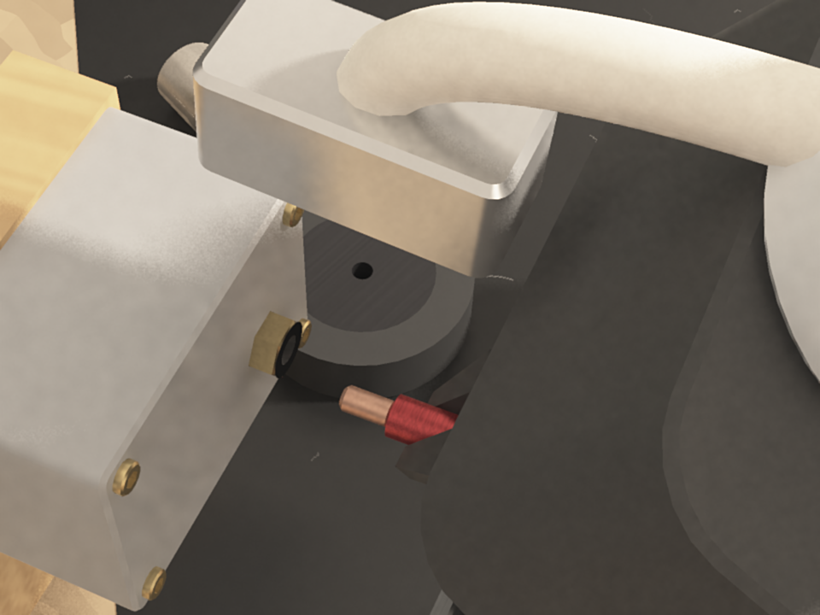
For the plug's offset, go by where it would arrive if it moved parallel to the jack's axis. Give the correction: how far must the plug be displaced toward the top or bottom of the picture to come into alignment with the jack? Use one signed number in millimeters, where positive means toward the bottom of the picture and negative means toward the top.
-5 mm
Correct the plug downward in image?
No
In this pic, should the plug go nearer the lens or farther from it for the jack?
Nearer
